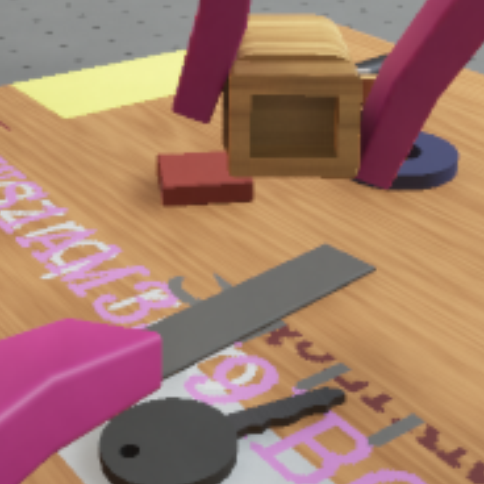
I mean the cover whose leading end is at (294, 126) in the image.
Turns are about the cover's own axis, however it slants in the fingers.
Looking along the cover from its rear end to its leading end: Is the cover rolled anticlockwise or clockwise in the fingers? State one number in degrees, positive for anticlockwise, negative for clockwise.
-20
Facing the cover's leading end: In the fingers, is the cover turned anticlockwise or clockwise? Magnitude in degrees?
20° anticlockwise
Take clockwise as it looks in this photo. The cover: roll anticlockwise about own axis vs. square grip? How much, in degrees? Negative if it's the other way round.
20
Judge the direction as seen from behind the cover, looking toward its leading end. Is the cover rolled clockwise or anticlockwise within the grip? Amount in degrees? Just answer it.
20° clockwise
